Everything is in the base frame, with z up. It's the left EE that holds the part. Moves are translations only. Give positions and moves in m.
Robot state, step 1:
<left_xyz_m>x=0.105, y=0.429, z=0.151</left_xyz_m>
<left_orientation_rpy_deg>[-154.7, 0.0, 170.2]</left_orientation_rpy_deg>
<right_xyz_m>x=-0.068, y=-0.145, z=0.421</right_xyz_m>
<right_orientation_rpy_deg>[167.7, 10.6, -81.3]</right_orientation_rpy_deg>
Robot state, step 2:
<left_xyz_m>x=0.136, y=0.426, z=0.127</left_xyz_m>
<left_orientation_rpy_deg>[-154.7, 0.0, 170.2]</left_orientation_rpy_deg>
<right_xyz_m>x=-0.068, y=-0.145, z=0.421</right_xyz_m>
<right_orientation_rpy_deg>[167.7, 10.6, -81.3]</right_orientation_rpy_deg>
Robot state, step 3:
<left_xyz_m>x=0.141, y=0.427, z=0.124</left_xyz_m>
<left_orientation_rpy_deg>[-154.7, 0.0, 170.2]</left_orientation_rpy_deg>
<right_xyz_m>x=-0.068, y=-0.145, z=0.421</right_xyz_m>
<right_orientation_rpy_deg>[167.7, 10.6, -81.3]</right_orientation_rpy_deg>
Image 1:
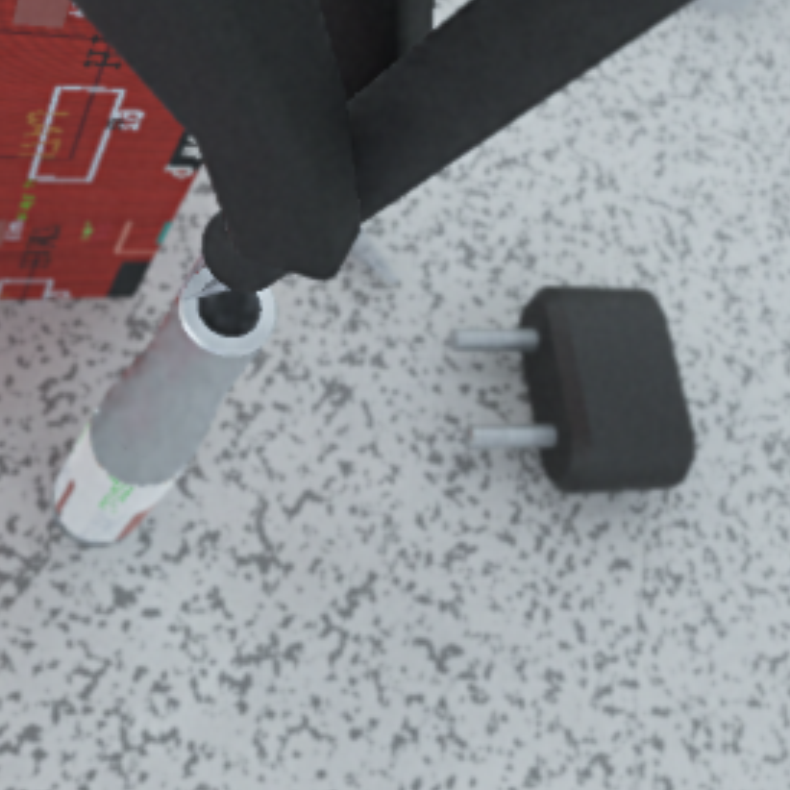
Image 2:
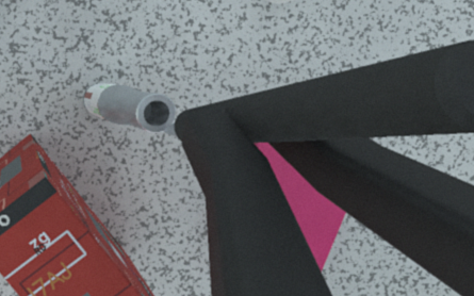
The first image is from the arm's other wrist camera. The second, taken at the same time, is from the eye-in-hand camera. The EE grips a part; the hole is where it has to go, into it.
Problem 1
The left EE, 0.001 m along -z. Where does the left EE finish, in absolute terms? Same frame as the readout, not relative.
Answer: x=0.141, y=0.427, z=0.123
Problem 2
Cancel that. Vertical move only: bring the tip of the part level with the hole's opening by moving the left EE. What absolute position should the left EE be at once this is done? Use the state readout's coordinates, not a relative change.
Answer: x=0.141, y=0.427, z=0.123
